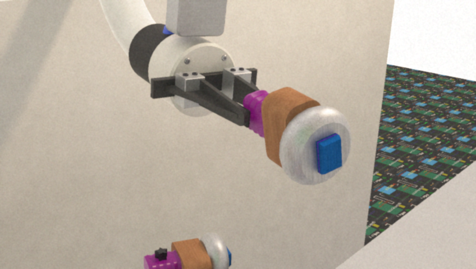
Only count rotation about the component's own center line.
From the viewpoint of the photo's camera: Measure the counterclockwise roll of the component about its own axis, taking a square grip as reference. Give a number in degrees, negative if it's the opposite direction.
+14

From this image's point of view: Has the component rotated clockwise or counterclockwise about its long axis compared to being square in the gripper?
counterclockwise

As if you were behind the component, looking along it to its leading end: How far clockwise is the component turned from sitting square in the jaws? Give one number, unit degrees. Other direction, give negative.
+14
